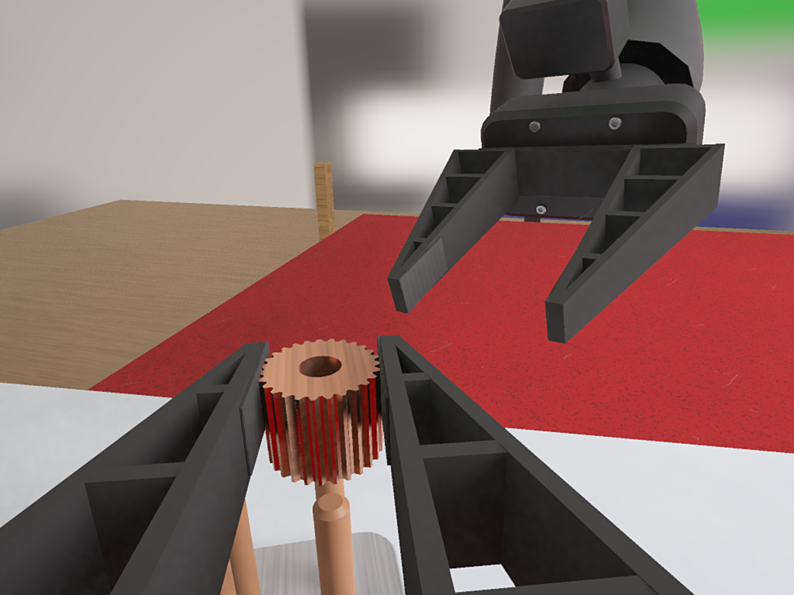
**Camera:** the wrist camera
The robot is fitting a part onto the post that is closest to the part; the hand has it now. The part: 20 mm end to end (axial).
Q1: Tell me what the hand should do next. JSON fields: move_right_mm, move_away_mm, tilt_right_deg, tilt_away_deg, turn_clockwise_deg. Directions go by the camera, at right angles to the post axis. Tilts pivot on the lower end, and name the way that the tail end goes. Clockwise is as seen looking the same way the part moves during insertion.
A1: {"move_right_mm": -0.1, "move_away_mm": 0.0, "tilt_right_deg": 0, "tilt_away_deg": 0, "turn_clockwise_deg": 0}
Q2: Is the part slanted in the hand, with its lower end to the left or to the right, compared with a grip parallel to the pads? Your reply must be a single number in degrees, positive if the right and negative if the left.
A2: 0
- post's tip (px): (330, 501)
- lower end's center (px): (326, 445)
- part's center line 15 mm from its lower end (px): (321, 388)
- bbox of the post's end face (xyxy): [318, 492, 342, 511]
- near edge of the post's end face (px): (331, 510)
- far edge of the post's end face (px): (329, 493)
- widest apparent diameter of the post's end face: 25 px
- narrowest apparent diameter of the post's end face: 18 px
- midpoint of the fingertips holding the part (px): (325, 366)
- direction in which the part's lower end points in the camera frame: [0.02, 0.93, 0.37]
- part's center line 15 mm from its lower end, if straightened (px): (321, 388)
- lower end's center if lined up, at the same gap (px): (326, 445)
